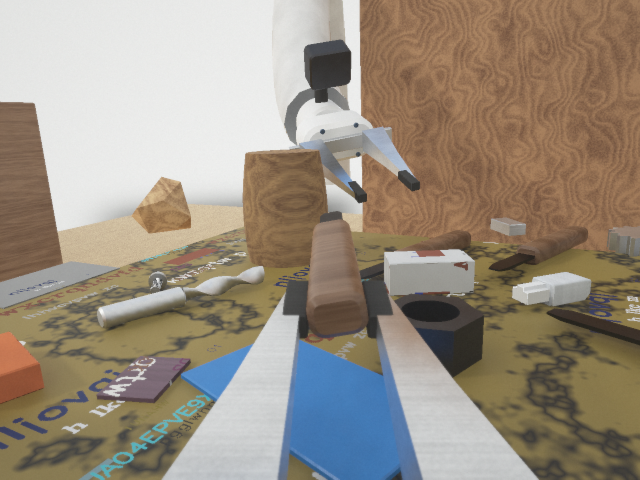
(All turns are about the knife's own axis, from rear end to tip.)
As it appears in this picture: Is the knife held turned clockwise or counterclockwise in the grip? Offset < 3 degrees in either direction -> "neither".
Counterclockwise

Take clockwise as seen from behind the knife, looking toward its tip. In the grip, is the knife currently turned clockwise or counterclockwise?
Counterclockwise

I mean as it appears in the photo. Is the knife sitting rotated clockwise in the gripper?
No
